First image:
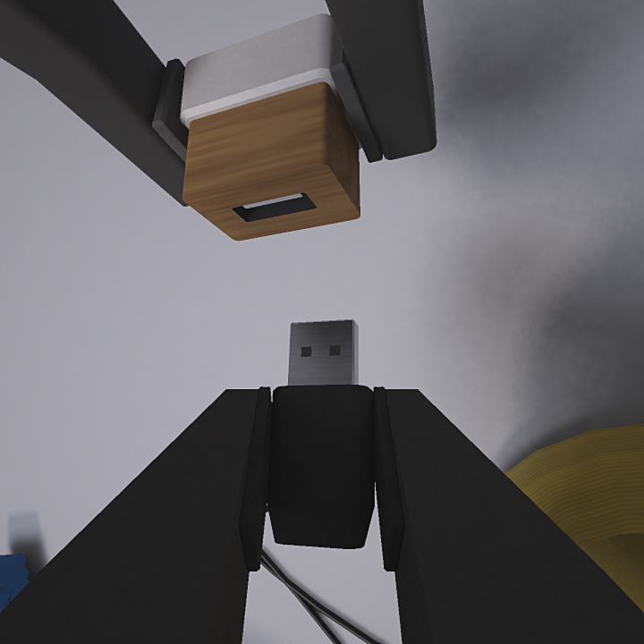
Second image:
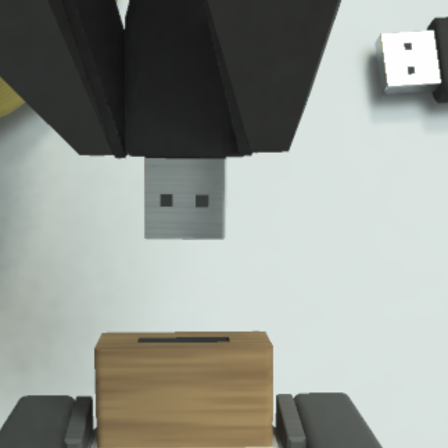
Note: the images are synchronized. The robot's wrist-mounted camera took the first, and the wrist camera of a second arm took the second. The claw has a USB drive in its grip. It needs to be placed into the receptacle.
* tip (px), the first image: x=324, y=323
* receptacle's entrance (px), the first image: x=274, y=208
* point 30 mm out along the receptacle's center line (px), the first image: x=266, y=409
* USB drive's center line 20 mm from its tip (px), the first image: x=322, y=434
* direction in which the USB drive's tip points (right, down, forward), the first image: [0.02, -0.96, 0.29]
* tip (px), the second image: x=185, y=238
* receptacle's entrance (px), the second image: x=183, y=339
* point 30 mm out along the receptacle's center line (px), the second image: x=181, y=107
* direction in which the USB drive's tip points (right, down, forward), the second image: [-0.01, 0.97, 0.23]
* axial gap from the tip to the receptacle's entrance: 12.1 mm
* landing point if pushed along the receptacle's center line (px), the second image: x=186, y=318
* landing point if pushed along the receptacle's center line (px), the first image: x=324, y=263
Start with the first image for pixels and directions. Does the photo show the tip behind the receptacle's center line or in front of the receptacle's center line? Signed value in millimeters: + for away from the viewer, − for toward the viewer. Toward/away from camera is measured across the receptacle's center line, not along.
20.2
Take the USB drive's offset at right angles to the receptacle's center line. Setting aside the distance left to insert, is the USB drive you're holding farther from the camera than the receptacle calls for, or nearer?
Farther
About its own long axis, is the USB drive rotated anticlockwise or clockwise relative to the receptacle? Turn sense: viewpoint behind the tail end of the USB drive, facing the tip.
clockwise
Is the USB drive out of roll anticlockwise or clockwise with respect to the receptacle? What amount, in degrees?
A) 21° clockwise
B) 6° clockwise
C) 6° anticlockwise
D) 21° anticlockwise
B
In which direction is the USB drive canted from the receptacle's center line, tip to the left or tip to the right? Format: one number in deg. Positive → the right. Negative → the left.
1
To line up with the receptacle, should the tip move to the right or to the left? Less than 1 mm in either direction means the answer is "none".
left
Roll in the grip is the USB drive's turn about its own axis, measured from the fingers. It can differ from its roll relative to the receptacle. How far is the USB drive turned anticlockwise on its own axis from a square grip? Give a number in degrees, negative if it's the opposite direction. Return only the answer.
16
